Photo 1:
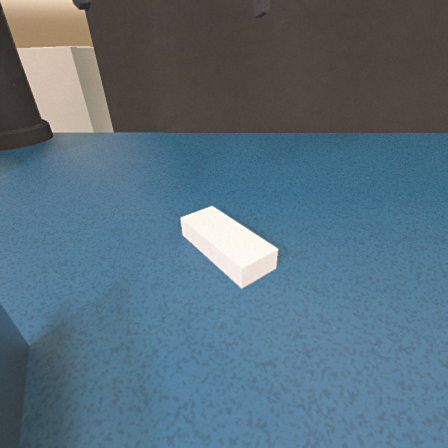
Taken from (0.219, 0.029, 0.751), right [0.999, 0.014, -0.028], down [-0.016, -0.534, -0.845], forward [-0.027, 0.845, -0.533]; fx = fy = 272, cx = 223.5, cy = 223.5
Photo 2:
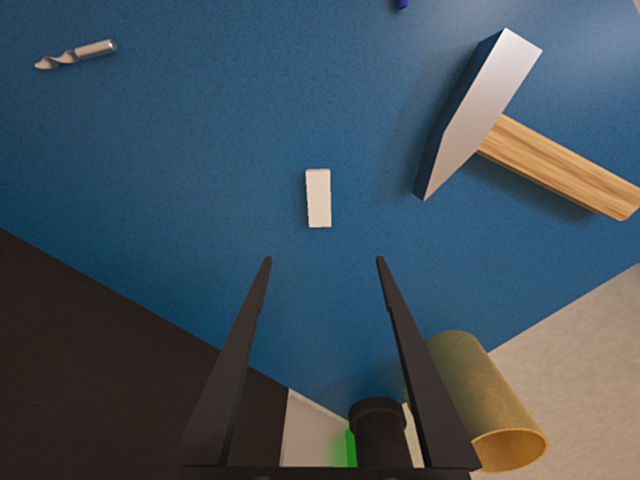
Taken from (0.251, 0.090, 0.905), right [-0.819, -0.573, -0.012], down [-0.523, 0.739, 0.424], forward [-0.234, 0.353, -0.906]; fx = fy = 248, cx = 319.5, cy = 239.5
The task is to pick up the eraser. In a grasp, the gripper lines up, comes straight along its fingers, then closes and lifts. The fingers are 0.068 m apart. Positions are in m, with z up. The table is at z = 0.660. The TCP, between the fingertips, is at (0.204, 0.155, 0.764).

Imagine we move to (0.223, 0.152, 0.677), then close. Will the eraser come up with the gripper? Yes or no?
No

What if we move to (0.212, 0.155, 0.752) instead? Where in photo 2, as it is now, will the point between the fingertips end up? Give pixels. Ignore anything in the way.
(314, 244)

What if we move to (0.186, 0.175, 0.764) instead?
(329, 292)

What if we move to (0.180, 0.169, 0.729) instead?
(337, 264)

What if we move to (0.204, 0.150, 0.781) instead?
(328, 267)

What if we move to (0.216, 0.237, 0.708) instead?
(264, 284)

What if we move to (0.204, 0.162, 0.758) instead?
(317, 262)

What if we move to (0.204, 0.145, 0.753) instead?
(332, 241)

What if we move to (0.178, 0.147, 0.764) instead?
(363, 271)
